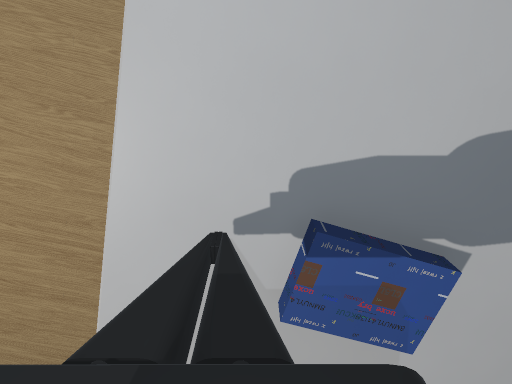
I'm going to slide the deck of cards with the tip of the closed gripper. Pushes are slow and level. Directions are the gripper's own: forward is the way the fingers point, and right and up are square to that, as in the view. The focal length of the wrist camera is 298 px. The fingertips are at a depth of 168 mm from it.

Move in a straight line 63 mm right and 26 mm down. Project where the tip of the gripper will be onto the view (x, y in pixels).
(327, 279)

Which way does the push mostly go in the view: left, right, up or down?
right

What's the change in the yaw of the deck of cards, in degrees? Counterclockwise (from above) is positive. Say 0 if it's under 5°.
0
